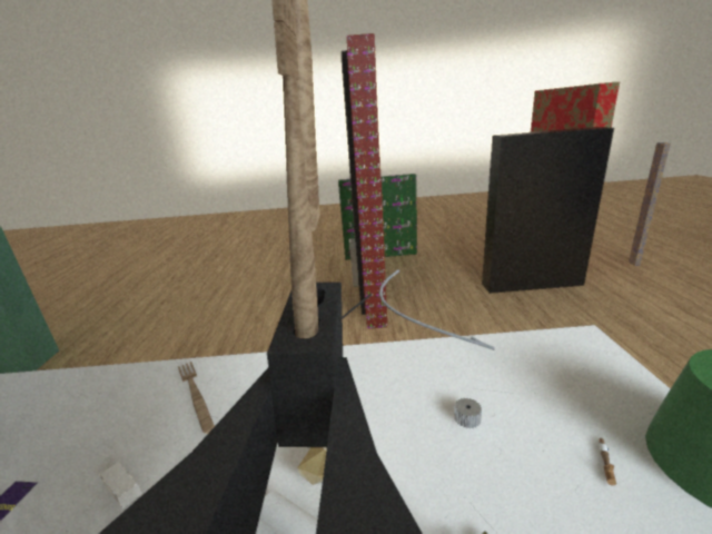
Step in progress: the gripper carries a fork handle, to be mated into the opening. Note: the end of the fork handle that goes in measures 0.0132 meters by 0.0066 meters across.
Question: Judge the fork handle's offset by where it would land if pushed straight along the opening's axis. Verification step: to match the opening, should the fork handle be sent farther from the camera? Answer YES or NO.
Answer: NO
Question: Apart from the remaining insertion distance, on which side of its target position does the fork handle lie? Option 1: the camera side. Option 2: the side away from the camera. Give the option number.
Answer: 2
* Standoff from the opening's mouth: 26.5 mm
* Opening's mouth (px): [314, 296]
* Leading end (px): [310, 228]
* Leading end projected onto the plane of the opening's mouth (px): [314, 293]
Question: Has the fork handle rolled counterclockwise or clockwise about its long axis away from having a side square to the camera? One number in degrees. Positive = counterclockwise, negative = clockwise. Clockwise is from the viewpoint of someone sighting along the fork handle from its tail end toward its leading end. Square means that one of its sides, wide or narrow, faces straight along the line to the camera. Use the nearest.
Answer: -8
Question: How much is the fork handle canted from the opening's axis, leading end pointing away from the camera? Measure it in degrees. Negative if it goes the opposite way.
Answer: 0
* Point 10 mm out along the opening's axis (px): [312, 272]
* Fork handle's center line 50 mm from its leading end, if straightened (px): [300, 72]
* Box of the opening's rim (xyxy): [302, 288, 325, 305]
